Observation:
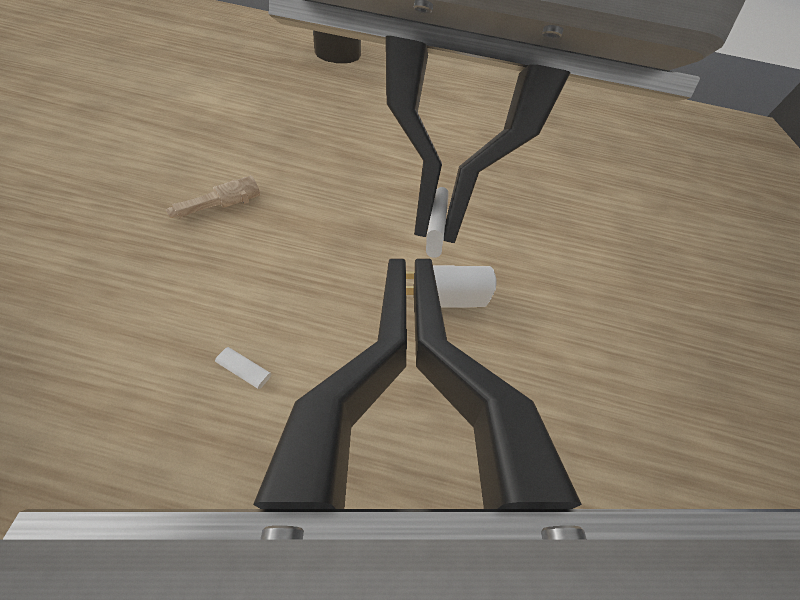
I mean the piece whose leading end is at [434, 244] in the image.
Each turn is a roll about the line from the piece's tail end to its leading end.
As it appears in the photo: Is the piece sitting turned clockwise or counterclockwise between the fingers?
counterclockwise
